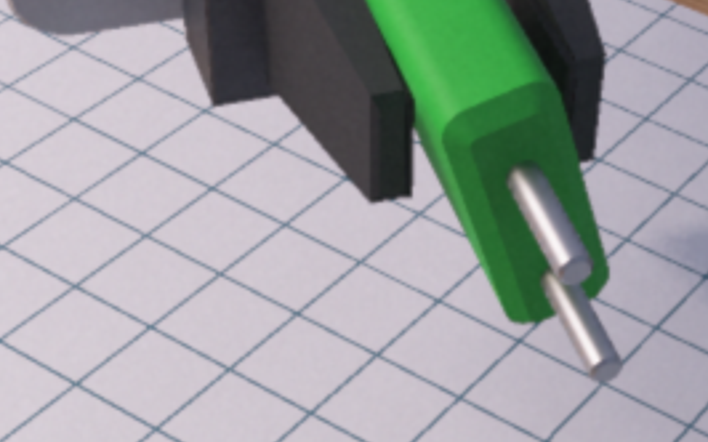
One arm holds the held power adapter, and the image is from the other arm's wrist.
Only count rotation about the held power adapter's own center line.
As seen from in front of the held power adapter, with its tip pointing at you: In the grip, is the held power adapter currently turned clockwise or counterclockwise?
counterclockwise

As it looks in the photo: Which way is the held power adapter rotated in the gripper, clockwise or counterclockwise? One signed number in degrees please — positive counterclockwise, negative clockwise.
16.8

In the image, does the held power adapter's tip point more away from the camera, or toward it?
toward

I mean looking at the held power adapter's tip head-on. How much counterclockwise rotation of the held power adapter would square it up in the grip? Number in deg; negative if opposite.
-16.8
